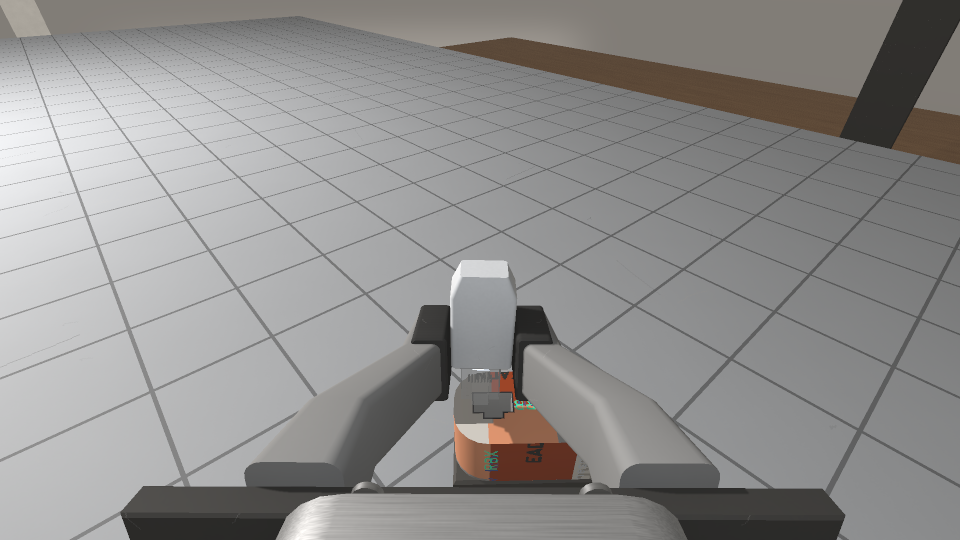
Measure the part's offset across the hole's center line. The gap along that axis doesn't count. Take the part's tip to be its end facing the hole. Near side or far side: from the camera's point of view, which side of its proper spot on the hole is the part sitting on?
Near side
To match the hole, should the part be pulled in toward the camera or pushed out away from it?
Pushed out
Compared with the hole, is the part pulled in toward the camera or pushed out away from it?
Pulled in
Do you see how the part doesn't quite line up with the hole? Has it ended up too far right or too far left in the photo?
It's ended up too far left.
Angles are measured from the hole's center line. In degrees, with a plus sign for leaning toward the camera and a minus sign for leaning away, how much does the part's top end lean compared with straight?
-2°
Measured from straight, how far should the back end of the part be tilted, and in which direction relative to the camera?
2°, toward the camera
